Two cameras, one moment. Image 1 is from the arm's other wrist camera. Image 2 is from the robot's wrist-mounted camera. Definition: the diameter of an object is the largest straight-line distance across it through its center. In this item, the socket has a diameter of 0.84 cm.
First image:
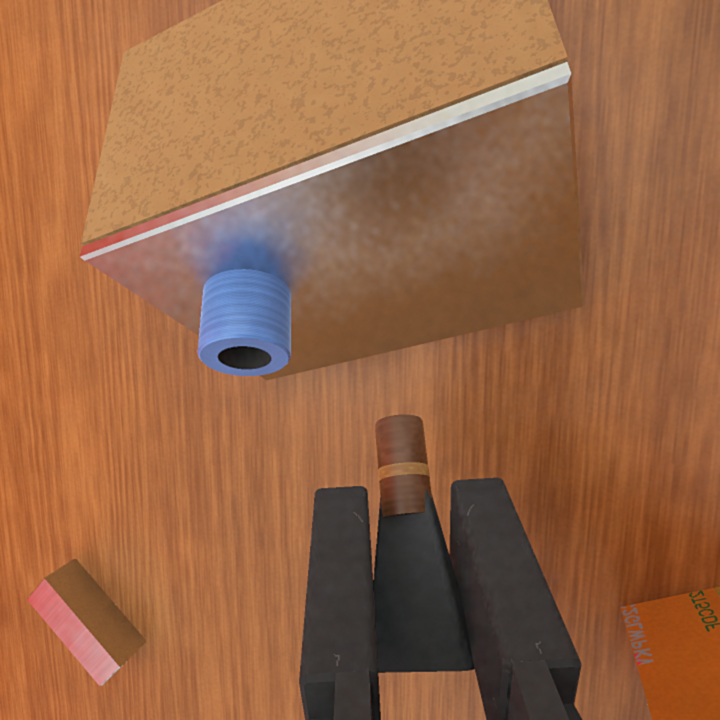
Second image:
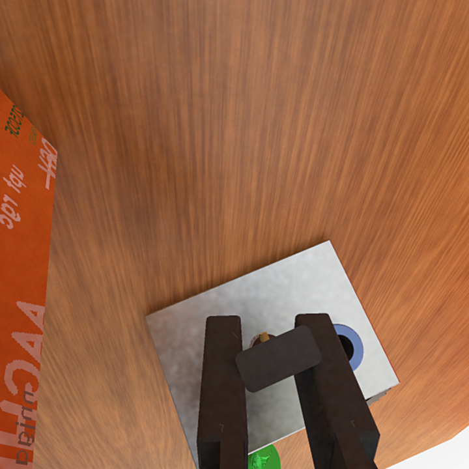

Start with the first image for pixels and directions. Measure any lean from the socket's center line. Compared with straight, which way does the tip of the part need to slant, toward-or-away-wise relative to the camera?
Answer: Away from the camera
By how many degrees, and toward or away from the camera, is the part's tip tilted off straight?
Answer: 1.6 degrees, toward the camera.
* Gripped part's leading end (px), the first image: [398, 421]
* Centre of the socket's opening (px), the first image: [244, 358]
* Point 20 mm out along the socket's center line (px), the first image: [238, 484]
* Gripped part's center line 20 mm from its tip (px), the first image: [412, 562]
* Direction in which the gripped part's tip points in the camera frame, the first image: [-0.06, -0.91, 0.41]
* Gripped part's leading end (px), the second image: [263, 347]
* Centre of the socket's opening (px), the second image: [339, 349]
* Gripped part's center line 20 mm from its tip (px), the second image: [270, 353]
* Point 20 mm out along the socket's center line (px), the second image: [365, 356]
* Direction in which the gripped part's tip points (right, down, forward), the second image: [0.00, 0.27, 0.96]
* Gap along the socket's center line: 11.5 mm
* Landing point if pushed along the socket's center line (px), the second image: [259, 344]
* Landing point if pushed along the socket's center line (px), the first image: [392, 354]
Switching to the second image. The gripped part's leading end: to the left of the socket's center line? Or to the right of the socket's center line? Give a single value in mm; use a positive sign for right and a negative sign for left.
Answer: -23.6
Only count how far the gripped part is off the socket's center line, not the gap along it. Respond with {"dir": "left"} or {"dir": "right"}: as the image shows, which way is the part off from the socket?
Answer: {"dir": "left"}
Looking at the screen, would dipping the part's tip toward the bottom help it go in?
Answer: No
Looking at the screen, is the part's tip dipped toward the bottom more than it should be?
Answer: Yes
